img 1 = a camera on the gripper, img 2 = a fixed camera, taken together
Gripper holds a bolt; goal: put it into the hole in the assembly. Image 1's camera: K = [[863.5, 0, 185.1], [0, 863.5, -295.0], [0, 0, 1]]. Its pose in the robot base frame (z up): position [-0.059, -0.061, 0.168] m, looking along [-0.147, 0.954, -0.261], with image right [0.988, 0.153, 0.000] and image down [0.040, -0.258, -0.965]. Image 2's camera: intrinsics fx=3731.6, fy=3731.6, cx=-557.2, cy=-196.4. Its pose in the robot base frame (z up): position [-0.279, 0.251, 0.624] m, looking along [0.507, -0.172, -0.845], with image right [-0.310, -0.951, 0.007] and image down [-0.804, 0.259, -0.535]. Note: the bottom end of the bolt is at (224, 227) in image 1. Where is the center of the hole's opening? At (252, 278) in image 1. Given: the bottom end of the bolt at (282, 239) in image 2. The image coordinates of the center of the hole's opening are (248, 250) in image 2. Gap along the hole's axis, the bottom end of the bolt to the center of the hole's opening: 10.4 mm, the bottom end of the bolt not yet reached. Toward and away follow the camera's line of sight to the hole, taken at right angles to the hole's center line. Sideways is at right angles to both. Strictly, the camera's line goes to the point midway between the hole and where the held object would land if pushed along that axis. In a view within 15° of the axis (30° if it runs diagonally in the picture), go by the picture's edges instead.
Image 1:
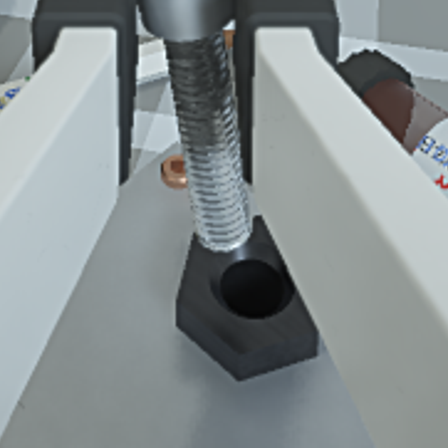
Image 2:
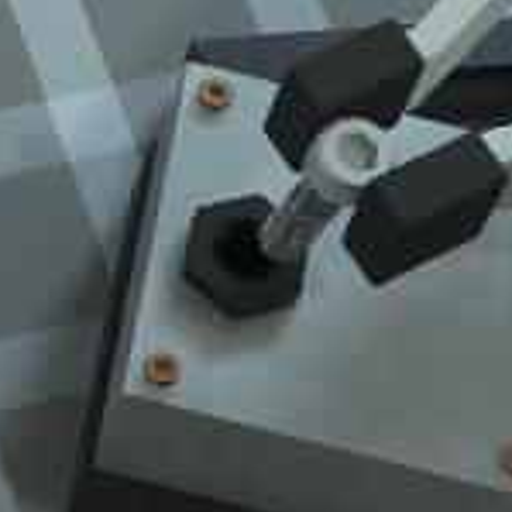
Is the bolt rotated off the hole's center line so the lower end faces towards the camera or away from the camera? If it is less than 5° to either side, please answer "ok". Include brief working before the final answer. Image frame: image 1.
If it were straight, the bolt would be seen about 44° from end-on
It's seen about 44° from end-on
Its top leans 44 - 44 = 0°
Answer: ok
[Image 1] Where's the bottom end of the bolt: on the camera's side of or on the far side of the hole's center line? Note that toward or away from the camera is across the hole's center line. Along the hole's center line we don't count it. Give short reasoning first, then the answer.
Image 1: lower end at (224, 227), hole at (252, 278)
Image 2: lower end at (282, 239), hole at (248, 250)
Let g be the gap along the axis, d the offset away from image 1's camera, and s the offset to the right in image 1
s ≈ -4.0 mm
In image 1 it looks 5.4 mm out along the axis: 0.66 g + 0.75 d + 0.02 s = 5.4
In image 2 it looks 3.9 mm out along the axis: 0.47 g - 0.67 d + 0.57 s = 3.9
Solving: g = 10.5 mm, d = -1.9 mm
Answer: Camera's side
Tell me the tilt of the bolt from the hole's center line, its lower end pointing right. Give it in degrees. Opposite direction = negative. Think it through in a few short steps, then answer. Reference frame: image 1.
Lower end at (224, 227)
30 mm back along its center line: (194, 38)
If it were straight, that would be at (226, 35)
The difference has a component of 32.5 px left
At about 7.94 px/mm, that's 32.5 / 7.94 = 4.1 mm
Its top leans asin(4.1 / 30) = 8° that way, so its lower end points right
Answer: 8
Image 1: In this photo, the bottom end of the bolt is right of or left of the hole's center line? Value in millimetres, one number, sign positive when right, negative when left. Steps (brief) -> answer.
Lower end at (224, 227), hole at (252, 278)
Gap along the axis ≈ 10.4 mm
Pushed straight in, it lands at (223, 288)
Its miss has a component of 28.8 px left
Scale that way ≈ 7.21 px/mm
Offset = 28.8 / 7.21 = 4.0 mm
Answer: -4.0
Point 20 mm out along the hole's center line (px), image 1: (255, 160)
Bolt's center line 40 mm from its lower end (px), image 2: (354, 155)
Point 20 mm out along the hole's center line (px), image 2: (271, 197)
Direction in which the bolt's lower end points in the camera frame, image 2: [-0.07, 0.43, 0.90]
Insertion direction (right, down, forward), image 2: [-0.01, 0.54, 0.84]
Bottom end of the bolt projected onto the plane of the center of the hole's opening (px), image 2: (270, 267)
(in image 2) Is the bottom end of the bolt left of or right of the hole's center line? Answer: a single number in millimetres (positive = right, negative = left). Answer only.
4.3
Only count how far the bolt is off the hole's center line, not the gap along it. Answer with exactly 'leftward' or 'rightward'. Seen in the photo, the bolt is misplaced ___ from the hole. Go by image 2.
rightward
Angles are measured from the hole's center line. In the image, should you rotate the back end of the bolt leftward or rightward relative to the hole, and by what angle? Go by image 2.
Leftward, 7°
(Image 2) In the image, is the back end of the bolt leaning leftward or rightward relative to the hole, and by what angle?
Rightward, 7°
